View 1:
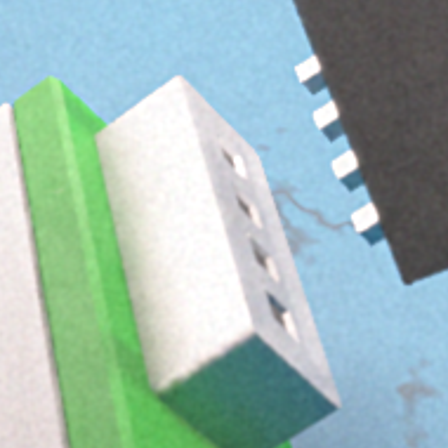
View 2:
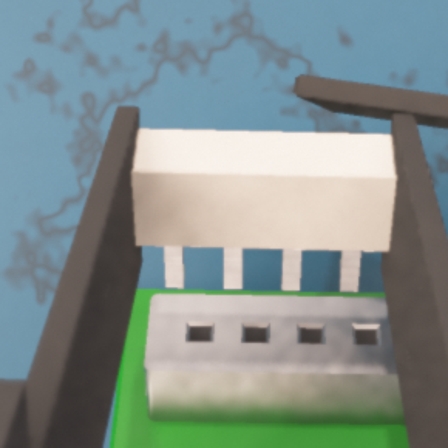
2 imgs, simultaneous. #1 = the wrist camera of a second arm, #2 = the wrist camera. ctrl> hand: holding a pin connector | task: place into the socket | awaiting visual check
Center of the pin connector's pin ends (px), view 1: (331, 152)
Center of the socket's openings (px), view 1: (255, 231)
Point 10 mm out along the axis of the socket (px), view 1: (339, 175)
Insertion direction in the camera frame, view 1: [-0.78, 0.54, 0.33]
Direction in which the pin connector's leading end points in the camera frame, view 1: [-0.80, 0.52, 0.30]
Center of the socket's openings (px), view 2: (283, 333)
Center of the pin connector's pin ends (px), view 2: (261, 283)
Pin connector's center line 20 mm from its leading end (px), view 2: (264, 168)
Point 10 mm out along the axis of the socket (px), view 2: (285, 283)
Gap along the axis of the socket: 10 mm
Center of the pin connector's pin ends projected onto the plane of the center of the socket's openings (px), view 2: (260, 334)
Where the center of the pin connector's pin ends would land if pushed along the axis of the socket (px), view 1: (247, 209)
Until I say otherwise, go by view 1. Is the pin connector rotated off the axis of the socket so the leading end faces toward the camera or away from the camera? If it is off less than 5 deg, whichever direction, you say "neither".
neither
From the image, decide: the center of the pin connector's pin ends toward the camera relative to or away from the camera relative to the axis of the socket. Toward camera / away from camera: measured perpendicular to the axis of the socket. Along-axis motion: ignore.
Away
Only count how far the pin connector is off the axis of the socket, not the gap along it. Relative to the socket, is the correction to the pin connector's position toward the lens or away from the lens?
Toward the lens
